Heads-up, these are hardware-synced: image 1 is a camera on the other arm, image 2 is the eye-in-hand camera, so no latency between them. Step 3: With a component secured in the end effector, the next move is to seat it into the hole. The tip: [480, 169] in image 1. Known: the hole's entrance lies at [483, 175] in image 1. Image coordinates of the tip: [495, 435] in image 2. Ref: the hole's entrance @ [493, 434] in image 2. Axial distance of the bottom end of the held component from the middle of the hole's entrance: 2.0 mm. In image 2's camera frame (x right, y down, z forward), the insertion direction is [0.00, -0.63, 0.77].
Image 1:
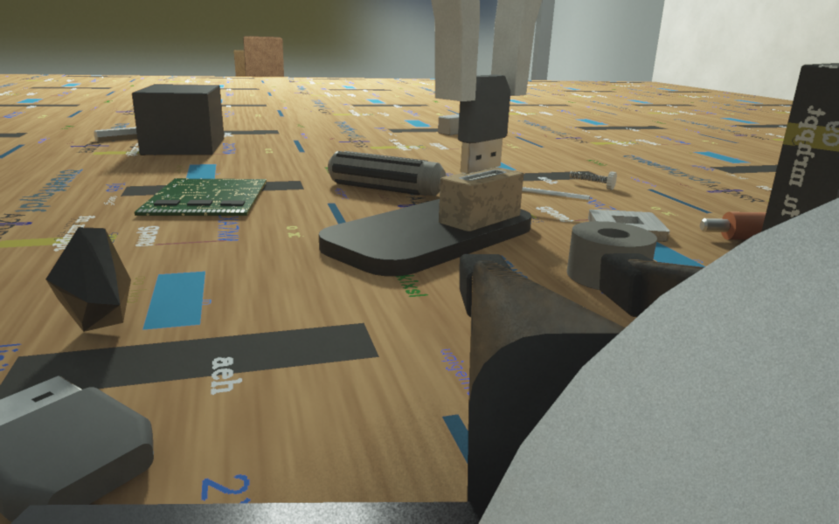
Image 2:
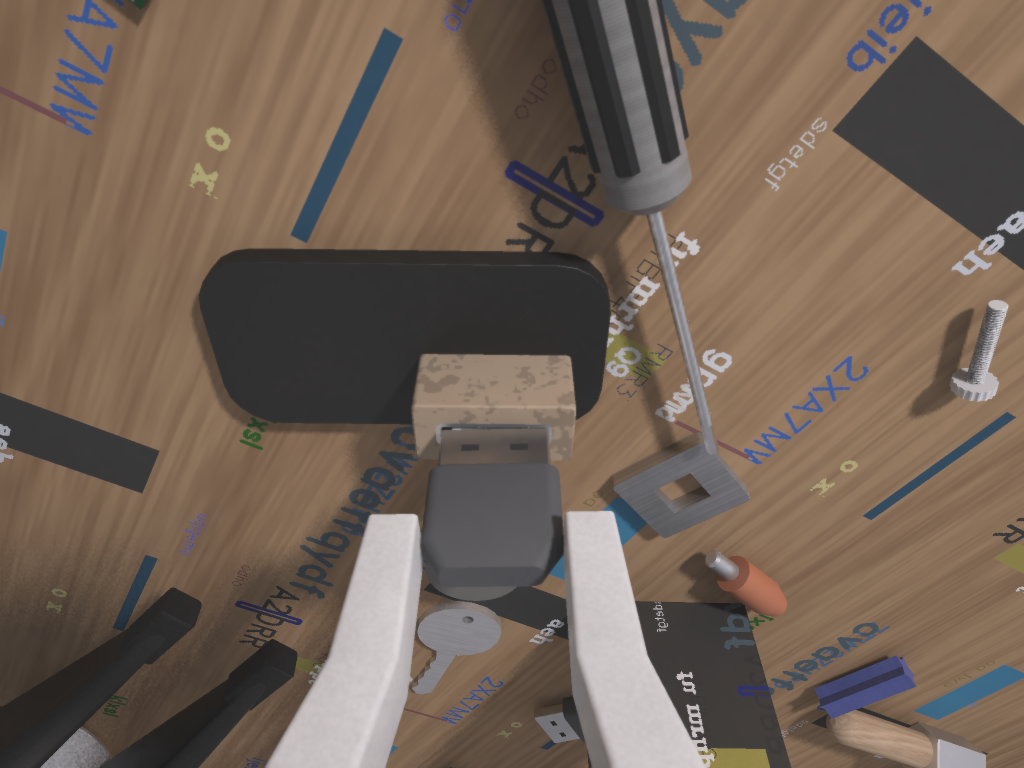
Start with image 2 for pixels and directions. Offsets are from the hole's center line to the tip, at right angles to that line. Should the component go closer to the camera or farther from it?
Farther

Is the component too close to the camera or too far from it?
Too close

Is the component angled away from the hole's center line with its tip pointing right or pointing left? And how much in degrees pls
0 degrees
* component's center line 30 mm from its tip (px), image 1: [486, 91]
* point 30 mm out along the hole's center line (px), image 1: [488, 97]
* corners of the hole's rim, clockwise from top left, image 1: [460, 178], [496, 170], [504, 172], [469, 180]
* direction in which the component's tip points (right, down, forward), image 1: [-0.03, 0.93, 0.35]
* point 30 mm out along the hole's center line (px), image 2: [490, 546]
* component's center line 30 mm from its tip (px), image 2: [492, 549]
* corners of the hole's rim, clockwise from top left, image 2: [440, 426], [547, 427], [546, 442], [441, 441]
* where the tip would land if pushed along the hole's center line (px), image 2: [495, 429]
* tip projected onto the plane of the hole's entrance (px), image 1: [480, 174]

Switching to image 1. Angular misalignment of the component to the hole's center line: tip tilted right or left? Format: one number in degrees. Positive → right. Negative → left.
0

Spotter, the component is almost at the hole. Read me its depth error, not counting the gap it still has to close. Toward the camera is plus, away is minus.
-1 mm

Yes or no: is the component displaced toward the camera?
No
